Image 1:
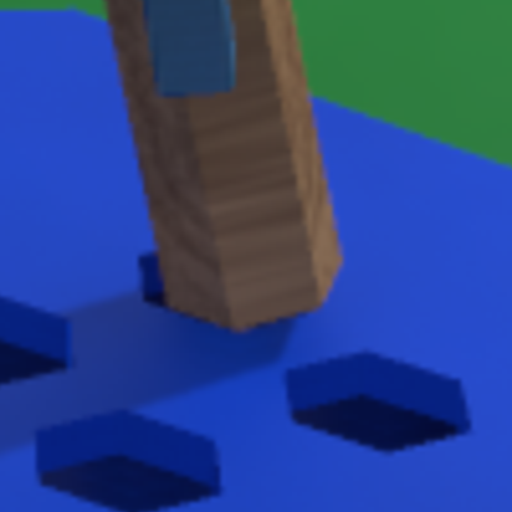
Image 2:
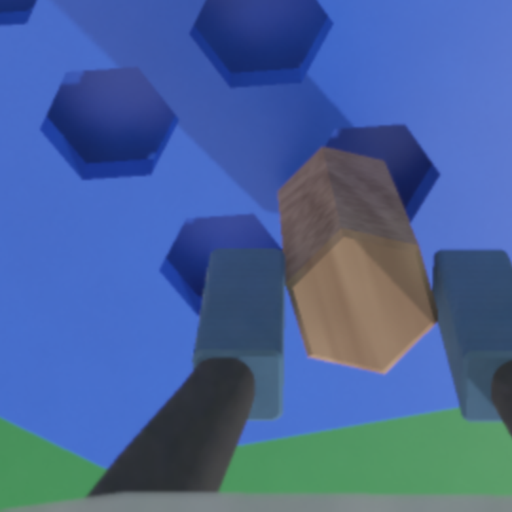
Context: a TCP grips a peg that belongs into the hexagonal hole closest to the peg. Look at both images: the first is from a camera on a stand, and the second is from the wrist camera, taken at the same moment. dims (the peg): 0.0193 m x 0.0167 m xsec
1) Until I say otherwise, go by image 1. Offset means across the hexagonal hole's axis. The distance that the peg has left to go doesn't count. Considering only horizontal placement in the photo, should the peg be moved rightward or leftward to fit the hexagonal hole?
It should be moved leftward.
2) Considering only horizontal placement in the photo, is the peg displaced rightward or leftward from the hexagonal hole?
It's displaced rightward.
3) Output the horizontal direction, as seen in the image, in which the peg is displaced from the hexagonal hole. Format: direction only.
right
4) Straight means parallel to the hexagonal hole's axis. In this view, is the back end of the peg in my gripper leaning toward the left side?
Yes
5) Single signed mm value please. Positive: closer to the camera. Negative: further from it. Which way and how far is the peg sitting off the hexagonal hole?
5.0
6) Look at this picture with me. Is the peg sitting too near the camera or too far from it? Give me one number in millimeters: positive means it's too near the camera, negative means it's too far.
+5.0 mm
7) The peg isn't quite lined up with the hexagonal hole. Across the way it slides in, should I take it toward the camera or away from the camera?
away
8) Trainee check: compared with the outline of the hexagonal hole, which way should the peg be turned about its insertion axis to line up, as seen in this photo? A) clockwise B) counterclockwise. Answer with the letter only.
B
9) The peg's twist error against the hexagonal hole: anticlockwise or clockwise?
The twist error is clockwise.
